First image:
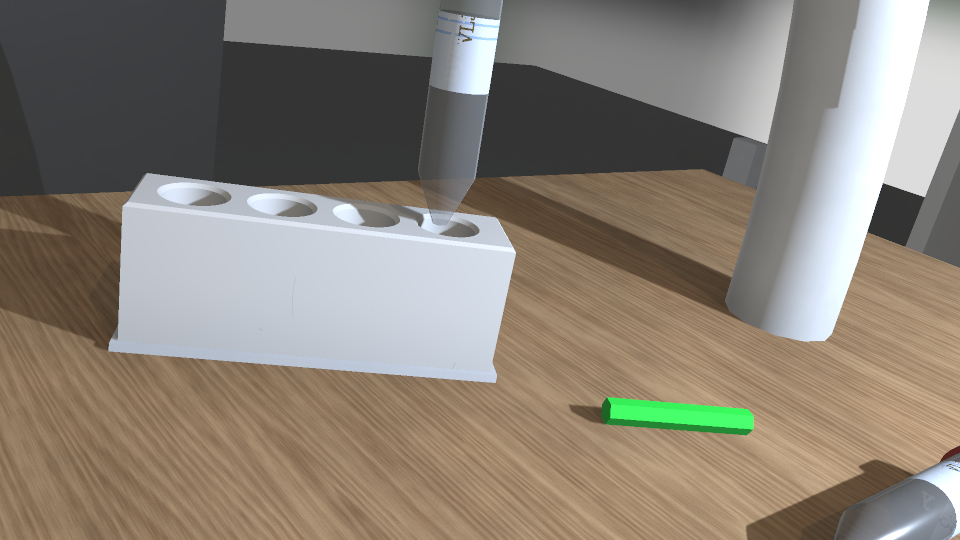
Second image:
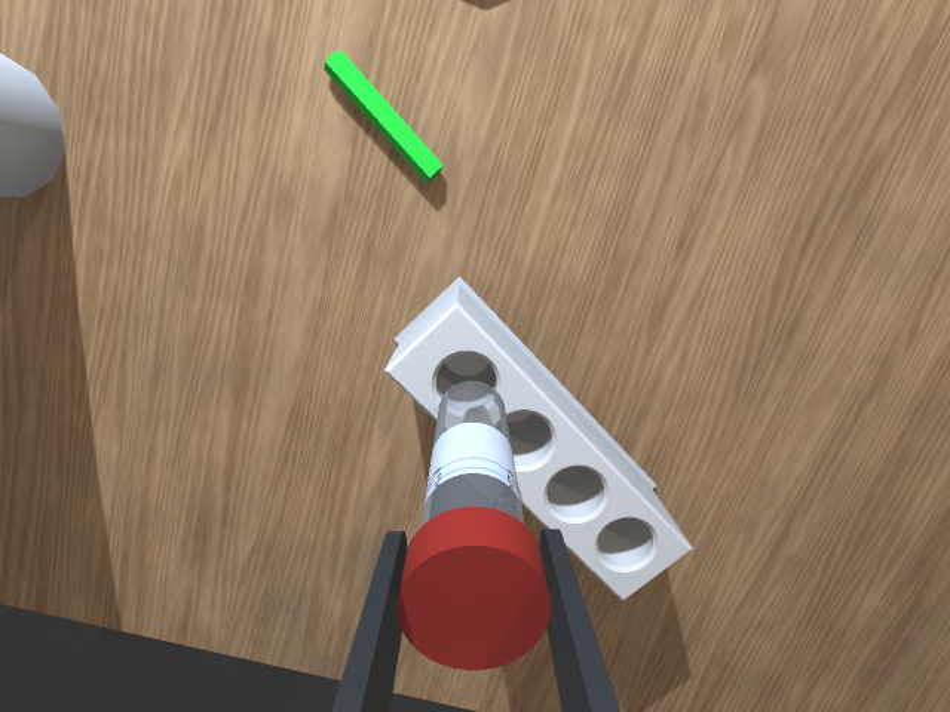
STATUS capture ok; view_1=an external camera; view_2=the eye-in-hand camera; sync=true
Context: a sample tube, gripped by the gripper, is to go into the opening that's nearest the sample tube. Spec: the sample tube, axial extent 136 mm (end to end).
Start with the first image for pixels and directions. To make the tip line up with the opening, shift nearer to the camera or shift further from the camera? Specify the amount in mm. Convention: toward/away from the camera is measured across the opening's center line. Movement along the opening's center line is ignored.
further, 0.4 mm
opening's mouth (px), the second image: (466, 384)
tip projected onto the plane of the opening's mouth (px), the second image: (471, 390)
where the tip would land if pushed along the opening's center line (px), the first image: (439, 223)
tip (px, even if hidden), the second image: (471, 390)
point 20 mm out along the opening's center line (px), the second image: (466, 398)
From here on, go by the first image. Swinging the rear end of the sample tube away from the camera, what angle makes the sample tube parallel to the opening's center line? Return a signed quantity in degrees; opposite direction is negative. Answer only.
-1
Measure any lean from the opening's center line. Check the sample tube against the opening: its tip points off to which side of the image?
Right
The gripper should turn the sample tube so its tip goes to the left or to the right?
So the tip goes to the left.
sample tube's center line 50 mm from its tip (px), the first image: (453, 125)
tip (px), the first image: (439, 223)
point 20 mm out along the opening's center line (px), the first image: (454, 187)
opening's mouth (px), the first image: (447, 225)
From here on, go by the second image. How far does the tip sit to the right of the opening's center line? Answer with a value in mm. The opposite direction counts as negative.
2.5
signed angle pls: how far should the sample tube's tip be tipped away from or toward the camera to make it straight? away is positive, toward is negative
+2°
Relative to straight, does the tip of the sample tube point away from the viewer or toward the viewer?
toward
